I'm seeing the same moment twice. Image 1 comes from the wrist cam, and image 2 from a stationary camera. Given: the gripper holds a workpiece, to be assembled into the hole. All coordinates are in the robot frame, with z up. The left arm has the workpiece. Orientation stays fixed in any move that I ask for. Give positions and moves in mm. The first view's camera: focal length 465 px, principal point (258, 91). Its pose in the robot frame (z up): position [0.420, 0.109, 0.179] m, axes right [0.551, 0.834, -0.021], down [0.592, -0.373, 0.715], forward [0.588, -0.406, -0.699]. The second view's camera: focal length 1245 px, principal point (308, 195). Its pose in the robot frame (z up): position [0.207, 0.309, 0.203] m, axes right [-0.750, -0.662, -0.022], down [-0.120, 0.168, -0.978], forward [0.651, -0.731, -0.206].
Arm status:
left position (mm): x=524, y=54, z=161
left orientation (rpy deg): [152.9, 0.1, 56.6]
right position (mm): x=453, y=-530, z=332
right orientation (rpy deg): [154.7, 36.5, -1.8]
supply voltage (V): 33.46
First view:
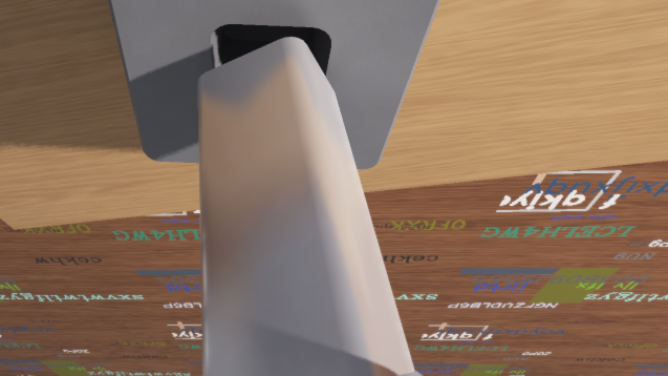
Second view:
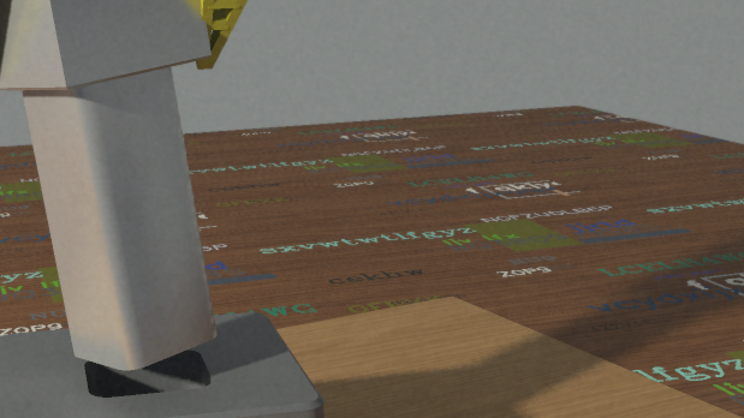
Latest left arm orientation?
[152.9, 0.1, 56.6]
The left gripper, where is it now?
x=524, y=54, z=161
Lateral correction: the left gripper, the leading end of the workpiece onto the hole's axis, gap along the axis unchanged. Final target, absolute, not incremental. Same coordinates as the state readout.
x=524, y=54, z=161
